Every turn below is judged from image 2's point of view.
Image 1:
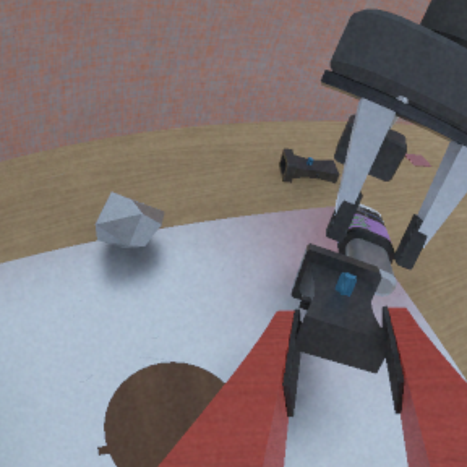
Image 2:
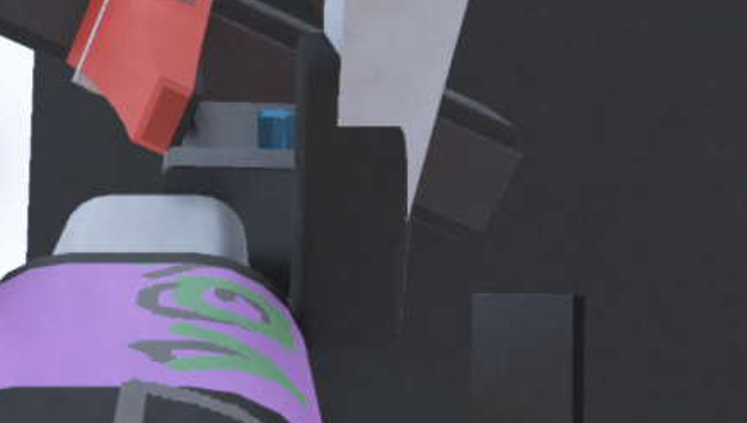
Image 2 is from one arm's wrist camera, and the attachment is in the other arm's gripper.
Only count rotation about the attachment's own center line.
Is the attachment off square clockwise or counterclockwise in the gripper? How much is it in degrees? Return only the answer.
counterclockwise, 22.7°
